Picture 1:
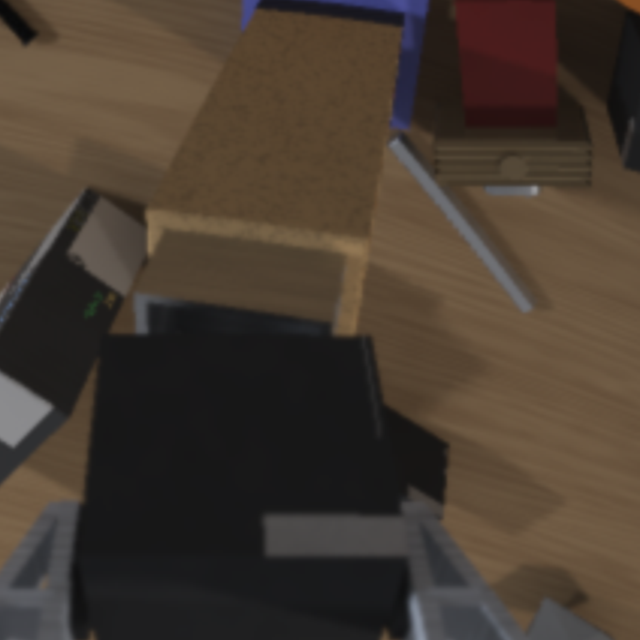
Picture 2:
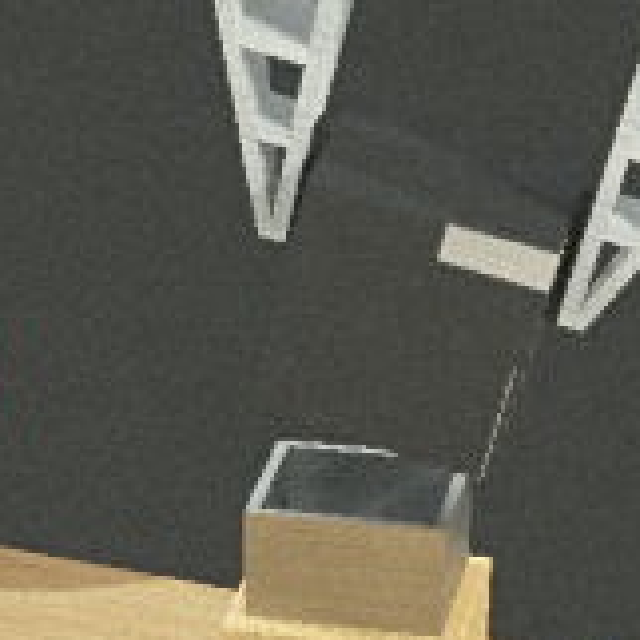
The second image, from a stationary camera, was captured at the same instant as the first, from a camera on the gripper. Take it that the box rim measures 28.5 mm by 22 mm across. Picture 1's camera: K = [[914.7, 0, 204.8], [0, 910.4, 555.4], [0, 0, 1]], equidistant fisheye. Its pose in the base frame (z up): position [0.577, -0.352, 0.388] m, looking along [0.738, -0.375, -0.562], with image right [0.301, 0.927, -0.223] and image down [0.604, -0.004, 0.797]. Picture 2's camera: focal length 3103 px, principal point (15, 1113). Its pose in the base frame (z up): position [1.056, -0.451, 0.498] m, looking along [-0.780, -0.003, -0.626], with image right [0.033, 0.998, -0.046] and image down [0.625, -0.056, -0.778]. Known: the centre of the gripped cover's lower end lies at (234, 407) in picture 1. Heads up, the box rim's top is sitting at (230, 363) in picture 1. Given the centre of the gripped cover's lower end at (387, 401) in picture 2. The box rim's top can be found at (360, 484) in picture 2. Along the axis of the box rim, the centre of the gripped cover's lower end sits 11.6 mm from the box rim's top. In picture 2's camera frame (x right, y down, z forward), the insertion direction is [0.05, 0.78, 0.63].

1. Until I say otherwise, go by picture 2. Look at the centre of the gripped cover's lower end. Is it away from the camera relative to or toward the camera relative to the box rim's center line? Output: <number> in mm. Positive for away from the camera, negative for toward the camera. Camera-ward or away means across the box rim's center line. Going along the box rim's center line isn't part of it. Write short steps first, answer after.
Picture 2: leading end at (387, 401), box rim at (360, 484)
Picture 1: leading end at (234, 407), box rim at (230, 363)
Let g be the gap along the axis, d the offset away from picture 2's camera, and s the offset to the right in picture 2
s ≈ 3.4 mm
In picture 2 it looks 11.4 mm out along the axis: 0.89 g + 0.46 d = 11.4
In picture 1 it looks 5.5 mm out along the axis: 0.69 g - 0.67 d - 0.27 s = 5.5
Solving: g = 11.6 mm, d = 2.4 mm
=> 2.4
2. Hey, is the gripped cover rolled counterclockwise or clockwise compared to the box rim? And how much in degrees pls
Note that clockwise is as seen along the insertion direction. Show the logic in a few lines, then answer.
Across its leading end, its midline runs from (270, 366) to (504, 436)
Matched to the box rim, that would run from (270, 366) to (504, 436)
So it's rolled about 0°
=> 0°
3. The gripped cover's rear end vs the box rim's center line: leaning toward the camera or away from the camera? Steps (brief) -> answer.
If it were straight, the gripped cover would be seen about 64° from end-on
It's seen about 62° from end-on
Its rear end leans 64 - 62 = 2° toward the camera, so its leading end points away from the camera
=> Toward
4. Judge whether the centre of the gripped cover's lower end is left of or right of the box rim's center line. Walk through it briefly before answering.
Leading end at (387, 401), box rim at (360, 484)
Gap along the axis ≈ 11.6 mm
Pushed straight on, it lands at (384, 476)
Its miss has a component of 24.2 px right
Scale that way ≈ 7.08 px/mm
Offset = 24.2 / 7.08 = 3.4 mm
=> Right
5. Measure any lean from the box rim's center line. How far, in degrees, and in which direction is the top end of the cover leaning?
13° to the right
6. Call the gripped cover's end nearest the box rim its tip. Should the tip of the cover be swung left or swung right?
It should be swung right.
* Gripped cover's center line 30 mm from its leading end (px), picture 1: (239, 593)
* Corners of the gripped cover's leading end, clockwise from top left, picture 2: (292, 323), (520, 391), (487, 483), (248, 411)
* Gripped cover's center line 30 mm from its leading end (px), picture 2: (442, 204)
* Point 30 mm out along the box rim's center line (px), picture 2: (365, 284)
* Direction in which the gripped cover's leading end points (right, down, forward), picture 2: [-0.17, 0.72, 0.68]
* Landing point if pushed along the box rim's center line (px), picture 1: (250, 352)
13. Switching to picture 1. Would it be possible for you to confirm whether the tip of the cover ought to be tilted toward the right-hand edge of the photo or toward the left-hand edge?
It ought to be tilted toward the right-hand edge.
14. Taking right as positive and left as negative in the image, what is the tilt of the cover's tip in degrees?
-13°
